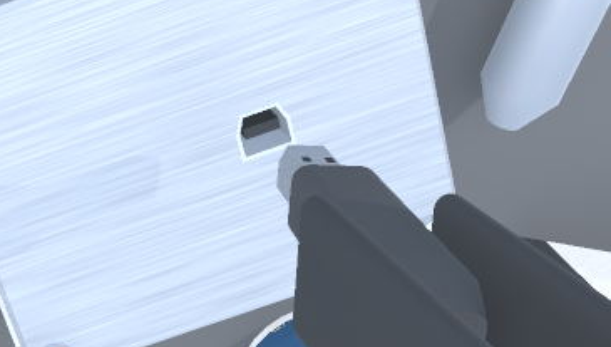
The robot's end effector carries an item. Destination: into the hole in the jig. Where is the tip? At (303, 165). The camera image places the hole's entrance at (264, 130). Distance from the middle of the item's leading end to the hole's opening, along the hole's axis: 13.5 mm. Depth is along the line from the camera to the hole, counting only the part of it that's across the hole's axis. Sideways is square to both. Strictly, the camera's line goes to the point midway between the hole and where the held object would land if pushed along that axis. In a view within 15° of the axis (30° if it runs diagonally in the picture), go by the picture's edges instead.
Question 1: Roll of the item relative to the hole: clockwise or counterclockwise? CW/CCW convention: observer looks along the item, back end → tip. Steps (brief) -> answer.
Across its tip, its midline runs from (277, 165) to (328, 166)
Matched to the hole, that would run from (278, 172) to (328, 158)
So it's rolled about 20° clockwise
Answer: Clockwise

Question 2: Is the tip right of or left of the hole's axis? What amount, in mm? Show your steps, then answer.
Tip at (303, 165), hole at (264, 130)
Gap along the axis ≈ 13.5 mm
Pushed straight in, it lands at (267, 127)
Its miss has a component of 5.0 px right
Scale that way ≈ 5.79 px/mm
Offset = 5.0 / 5.79 = 0.9 mm
Answer: Right, 0.9 mm

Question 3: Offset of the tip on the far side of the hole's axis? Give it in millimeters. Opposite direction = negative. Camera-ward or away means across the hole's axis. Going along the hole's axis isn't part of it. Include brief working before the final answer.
Tip at (303, 165), hole at (264, 130)
Gap along the axis ≈ 13.5 mm
Pushed straight in, it lands at (267, 127)
Its miss has a component of 1.0 px towards the camera
Scale that way ≈ 4.89 px/mm
Offset = 1.0 / 4.89 = 0.2 mm
Answer: -0.2

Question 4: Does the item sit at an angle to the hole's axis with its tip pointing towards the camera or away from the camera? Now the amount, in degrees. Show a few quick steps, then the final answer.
Tip at (303, 165)
10 mm back along its center line: (325, 193)
If it were straight, that would be at (334, 199)
The difference has a component of 8.9 px towards the camera
At about 5.48 px/mm, that's 8.9 / 5.48 = 1.6 mm
Its back end leans asin(1.6 / 10) = 9° that way, so its tip points away from the camera
Answer: Away, 9°

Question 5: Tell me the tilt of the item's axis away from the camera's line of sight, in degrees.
30°

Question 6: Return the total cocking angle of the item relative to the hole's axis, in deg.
10°
